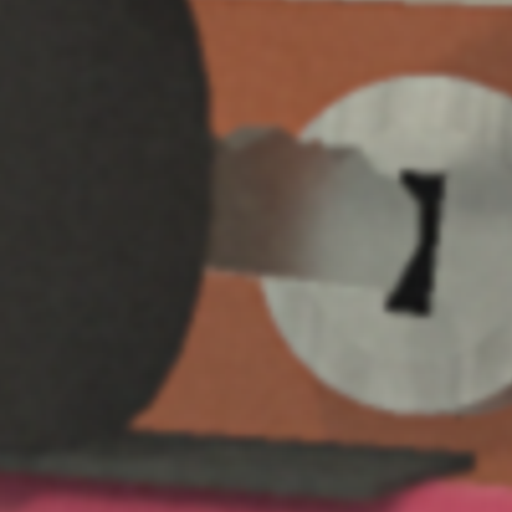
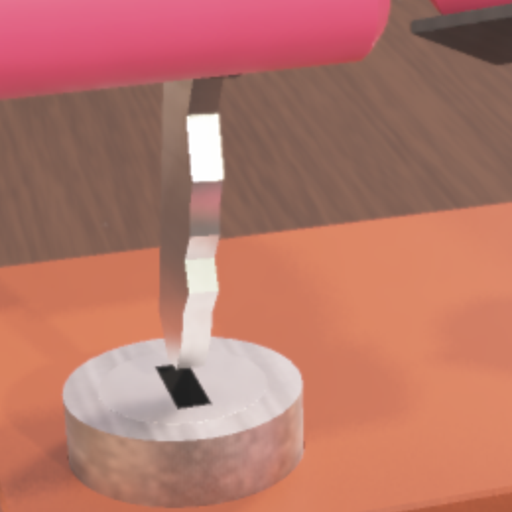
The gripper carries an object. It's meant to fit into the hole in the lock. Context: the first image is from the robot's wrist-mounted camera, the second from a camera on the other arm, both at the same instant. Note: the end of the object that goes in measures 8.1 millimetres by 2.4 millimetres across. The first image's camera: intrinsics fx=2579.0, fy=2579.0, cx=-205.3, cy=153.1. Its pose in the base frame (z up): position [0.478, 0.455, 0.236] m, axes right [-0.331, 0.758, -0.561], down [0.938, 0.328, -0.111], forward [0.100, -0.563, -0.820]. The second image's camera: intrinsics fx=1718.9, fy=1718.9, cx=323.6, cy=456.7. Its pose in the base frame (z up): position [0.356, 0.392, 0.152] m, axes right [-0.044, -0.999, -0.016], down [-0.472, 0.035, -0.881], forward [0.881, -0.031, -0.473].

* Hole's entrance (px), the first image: (415, 243)
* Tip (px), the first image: (397, 224)
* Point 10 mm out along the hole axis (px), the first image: (350, 228)
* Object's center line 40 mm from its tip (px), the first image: (7, 159)
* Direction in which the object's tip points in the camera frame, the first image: [0.63, 0.10, 0.77]
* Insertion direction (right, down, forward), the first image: [0.56, 0.11, 0.82]
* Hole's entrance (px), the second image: (182, 385)
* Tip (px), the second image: (186, 362)
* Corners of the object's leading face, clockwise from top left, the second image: (167, 357), (195, 355), (204, 366), (176, 369)
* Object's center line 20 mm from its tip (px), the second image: (192, 122)
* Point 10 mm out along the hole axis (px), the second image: (176, 273)
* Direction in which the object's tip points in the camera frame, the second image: [-0.06, 0.90, 0.43]
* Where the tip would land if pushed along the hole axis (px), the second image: (187, 389)
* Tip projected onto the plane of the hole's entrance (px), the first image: (413, 228)

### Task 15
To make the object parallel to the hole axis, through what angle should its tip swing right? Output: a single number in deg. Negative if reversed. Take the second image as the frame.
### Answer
5

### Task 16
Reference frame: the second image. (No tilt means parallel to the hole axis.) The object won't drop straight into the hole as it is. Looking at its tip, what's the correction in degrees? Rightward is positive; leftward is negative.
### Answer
+5°

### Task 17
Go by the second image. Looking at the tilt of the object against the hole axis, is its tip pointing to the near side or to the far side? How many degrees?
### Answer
Near side, 2 degrees

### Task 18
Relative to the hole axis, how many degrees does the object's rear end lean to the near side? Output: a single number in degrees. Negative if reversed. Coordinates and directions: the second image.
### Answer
-2

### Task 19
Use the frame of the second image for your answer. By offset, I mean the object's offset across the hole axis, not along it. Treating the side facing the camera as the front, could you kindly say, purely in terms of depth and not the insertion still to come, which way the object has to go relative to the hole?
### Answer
Toward the back
